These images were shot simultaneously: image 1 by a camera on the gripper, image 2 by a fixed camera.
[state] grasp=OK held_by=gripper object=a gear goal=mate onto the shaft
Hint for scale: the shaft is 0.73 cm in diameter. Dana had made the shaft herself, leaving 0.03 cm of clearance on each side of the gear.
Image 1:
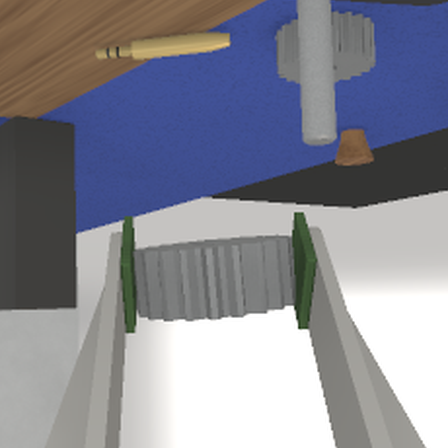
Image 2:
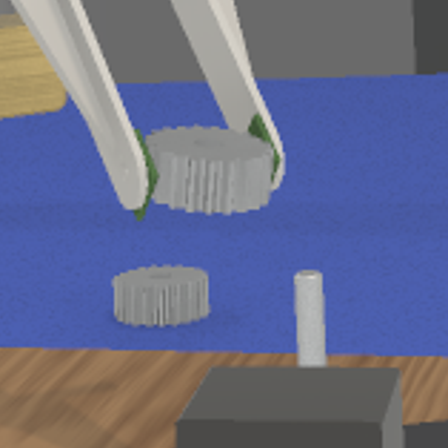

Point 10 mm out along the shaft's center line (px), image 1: [321, 186]
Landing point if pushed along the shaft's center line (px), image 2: [209, 280]
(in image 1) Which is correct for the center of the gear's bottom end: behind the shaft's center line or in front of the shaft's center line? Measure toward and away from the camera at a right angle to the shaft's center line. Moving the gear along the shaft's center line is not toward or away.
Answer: In front
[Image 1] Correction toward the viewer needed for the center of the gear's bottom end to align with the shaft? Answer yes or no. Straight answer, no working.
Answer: No
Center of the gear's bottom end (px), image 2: [205, 194]
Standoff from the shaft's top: 22.5 mm
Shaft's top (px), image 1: [319, 142]
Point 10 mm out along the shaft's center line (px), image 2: [306, 234]
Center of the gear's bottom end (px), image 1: [210, 243]
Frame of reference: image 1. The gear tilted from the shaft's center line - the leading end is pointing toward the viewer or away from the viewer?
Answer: Toward
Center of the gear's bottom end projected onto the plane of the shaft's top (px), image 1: [207, 137]
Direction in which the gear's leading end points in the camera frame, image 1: [-0.10, -0.99, -0.06]
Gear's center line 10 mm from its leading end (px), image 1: [214, 290]
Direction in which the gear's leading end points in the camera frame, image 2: [-0.07, 0.99, 0.14]
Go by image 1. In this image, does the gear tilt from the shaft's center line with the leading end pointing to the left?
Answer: Yes
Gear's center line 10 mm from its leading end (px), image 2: [208, 156]
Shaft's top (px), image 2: [308, 272]
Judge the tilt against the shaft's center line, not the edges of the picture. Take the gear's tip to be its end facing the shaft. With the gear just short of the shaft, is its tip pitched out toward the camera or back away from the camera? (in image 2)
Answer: Back away from the camera
